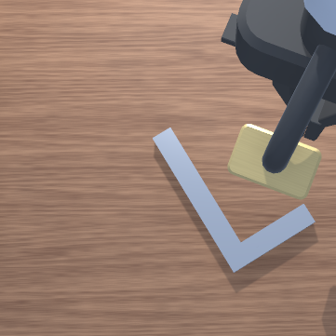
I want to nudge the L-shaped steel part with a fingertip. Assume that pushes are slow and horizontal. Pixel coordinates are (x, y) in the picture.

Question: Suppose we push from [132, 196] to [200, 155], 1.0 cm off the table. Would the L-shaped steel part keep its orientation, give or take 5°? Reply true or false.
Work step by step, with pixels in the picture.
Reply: In the picture, it goes mostly right.
The center of mass is at [226, 210].
The push's line passes above the center of mass.
Pushing right, above the center of mass, turns it clockwise.
Answer: false
